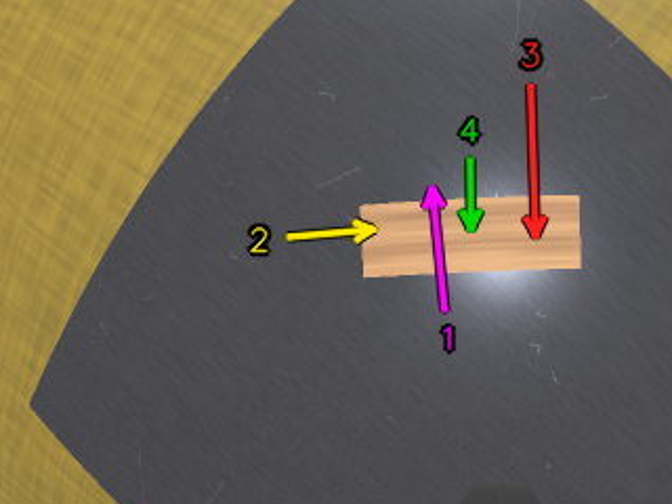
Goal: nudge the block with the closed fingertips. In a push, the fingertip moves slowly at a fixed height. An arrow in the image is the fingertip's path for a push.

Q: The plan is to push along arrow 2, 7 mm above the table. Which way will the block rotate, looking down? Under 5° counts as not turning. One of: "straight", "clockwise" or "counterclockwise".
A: straight
